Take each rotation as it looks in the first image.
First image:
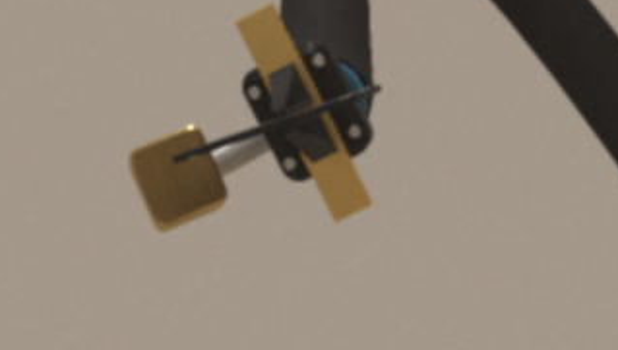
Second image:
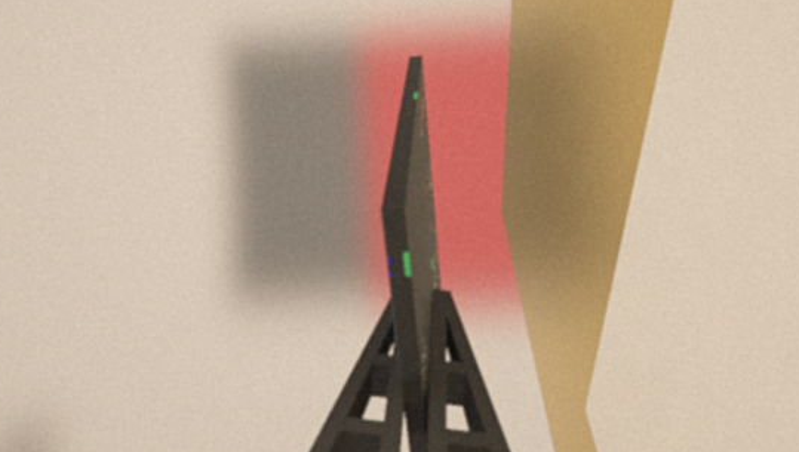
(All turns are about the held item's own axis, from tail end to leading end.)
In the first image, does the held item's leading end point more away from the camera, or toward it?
toward
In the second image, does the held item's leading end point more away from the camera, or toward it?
away
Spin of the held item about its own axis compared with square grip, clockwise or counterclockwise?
clockwise
